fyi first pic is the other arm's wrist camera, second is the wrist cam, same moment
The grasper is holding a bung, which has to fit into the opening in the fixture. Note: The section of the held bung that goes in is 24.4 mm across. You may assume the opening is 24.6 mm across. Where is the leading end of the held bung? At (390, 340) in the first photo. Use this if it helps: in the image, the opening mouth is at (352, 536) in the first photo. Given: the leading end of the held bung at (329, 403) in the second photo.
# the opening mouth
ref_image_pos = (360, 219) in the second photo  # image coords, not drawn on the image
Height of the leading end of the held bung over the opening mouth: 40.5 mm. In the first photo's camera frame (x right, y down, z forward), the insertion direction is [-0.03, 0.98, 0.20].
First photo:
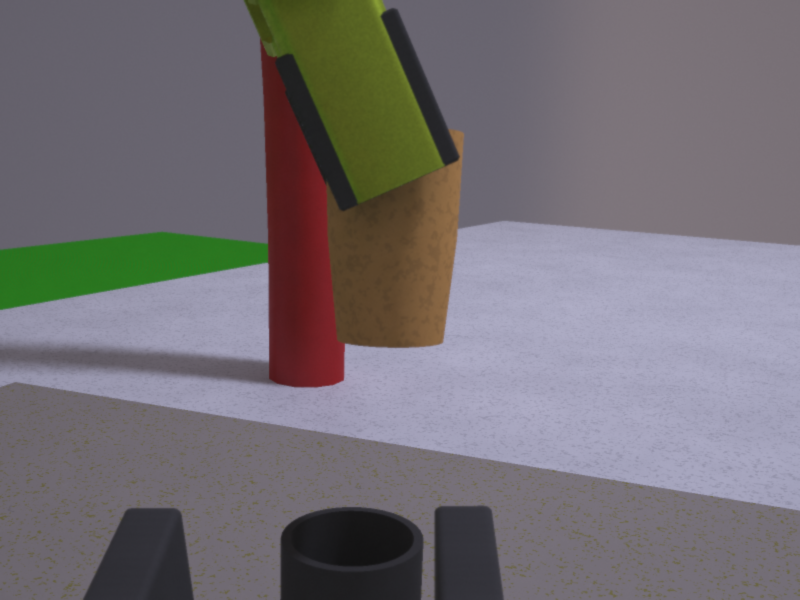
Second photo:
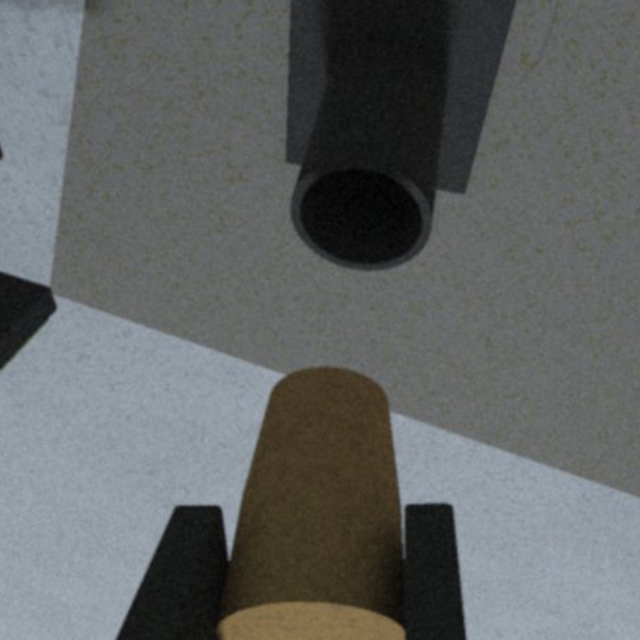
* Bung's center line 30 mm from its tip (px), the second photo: (316, 573)
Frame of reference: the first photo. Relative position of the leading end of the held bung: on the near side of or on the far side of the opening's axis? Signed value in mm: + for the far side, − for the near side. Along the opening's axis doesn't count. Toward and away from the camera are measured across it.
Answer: 0.1
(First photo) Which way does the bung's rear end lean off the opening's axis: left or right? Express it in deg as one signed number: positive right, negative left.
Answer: 0
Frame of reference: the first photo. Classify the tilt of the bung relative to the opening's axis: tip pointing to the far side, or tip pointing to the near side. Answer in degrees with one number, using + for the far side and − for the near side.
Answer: -6
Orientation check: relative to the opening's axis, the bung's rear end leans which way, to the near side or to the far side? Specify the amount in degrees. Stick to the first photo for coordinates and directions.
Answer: Far side, 6°
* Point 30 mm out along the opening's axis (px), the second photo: (337, 333)
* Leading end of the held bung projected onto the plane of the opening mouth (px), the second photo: (361, 243)
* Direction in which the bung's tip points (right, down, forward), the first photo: [-0.02, 1.00, 0.09]
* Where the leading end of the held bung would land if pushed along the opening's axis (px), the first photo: (384, 537)
